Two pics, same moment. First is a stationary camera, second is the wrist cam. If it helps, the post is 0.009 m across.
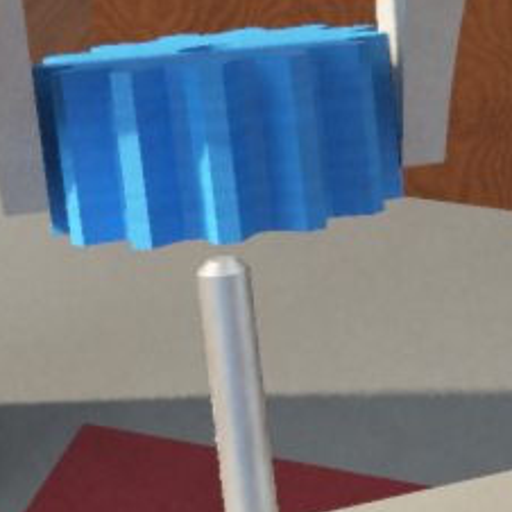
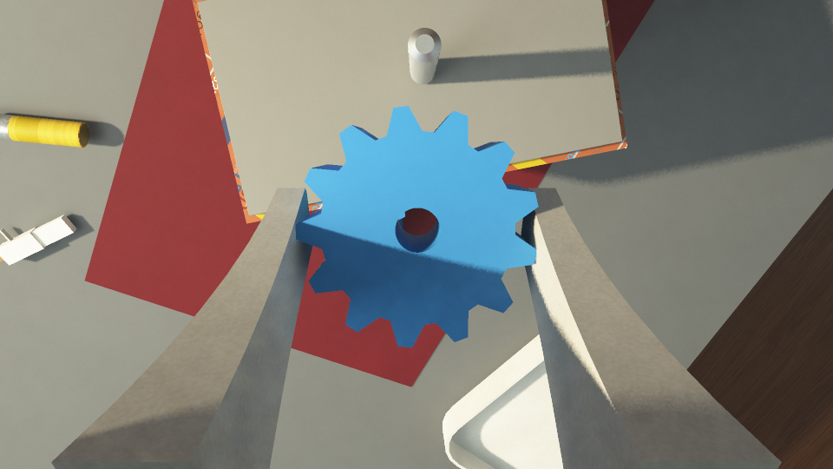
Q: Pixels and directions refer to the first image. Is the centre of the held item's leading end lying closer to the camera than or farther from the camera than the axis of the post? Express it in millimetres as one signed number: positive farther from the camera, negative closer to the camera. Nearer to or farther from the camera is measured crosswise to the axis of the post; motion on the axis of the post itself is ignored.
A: -44.0

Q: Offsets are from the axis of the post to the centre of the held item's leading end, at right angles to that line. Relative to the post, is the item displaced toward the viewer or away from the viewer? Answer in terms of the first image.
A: Toward the viewer
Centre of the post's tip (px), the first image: (221,258)
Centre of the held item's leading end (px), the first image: (229,210)
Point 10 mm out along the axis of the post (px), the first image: (215,201)
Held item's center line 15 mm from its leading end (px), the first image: (217,109)
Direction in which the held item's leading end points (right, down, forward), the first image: [0.09, 0.97, 0.22]
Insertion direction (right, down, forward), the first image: [0.09, 0.97, 0.22]
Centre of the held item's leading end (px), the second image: (417,216)
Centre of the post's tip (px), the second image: (424,44)
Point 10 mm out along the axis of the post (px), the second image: (425,37)
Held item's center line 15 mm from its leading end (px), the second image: (417,224)
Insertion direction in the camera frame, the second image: [0.00, -0.15, 0.99]
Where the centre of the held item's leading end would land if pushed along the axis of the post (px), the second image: (417,209)
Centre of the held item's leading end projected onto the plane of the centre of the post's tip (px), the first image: (241,315)
